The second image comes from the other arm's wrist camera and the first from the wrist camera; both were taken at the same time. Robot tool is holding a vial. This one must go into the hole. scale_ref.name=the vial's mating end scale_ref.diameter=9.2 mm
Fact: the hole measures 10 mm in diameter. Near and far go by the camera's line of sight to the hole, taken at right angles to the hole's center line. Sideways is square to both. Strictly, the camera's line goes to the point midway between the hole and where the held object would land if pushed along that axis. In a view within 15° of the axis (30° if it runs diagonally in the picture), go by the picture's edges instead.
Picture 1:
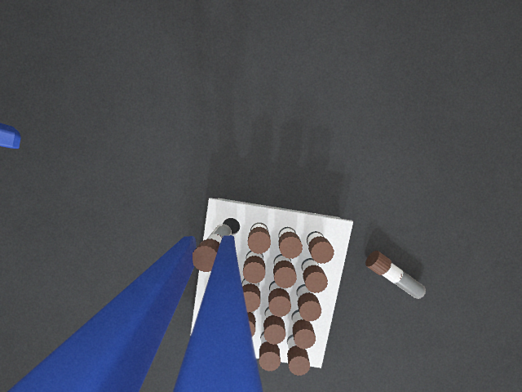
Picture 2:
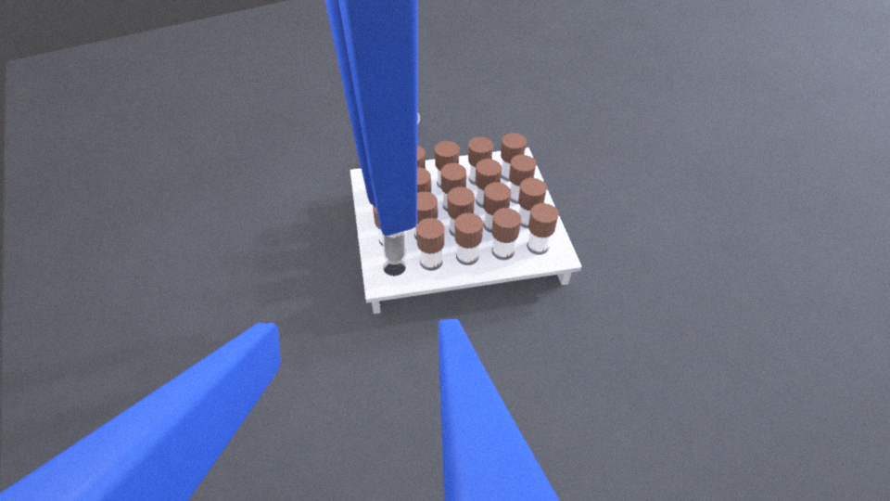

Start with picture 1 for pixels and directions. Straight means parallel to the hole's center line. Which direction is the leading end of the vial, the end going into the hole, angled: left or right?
right

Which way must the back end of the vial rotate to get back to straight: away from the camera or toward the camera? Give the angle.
Toward the camera, 3°

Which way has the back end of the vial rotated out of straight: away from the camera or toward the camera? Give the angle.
Away from the camera, 3°

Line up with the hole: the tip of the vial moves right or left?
Right

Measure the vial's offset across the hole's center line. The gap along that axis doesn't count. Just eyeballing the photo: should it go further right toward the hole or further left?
It should go further right.

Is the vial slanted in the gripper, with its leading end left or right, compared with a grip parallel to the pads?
Right

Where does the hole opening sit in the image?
[231, 226]

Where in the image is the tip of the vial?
[223, 231]

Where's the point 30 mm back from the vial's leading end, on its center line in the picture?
[209, 252]

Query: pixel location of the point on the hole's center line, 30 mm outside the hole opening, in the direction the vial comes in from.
[225, 243]

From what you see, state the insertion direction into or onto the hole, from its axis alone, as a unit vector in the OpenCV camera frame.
[0.01, -0.18, 0.98]

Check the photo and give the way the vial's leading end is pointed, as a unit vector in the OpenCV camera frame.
[0.10, -0.20, 0.97]

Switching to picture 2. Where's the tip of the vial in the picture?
[394, 256]

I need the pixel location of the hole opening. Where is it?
[394, 267]

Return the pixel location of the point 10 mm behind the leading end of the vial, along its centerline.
[394, 241]

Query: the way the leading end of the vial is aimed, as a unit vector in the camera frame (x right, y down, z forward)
[-0.05, 0.58, 0.81]

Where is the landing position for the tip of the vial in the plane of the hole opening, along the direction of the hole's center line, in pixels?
[396, 272]

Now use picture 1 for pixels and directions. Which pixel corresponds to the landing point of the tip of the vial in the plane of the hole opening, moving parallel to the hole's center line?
[225, 226]

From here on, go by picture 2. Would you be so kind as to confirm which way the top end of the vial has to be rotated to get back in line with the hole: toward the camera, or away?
Away

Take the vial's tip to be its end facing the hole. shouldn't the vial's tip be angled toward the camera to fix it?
yes
